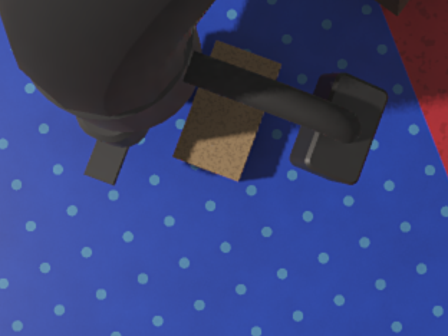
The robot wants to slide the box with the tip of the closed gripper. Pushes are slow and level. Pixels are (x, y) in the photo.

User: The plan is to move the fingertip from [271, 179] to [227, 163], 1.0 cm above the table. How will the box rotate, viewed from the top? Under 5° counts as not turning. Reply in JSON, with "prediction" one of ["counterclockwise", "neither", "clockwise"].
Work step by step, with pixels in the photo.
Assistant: In the photo, it goes mostly left.
The center of mass is at [227, 111].
The push's line passes below the center of mass.
Pushing left, below the center of mass, turns it clockwise.
Answer: {"prediction": "clockwise"}
